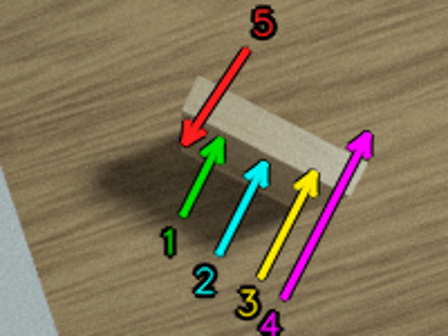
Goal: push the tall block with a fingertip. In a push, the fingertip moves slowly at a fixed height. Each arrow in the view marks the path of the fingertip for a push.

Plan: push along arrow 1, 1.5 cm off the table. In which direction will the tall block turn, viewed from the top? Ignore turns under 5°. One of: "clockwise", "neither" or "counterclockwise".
clockwise
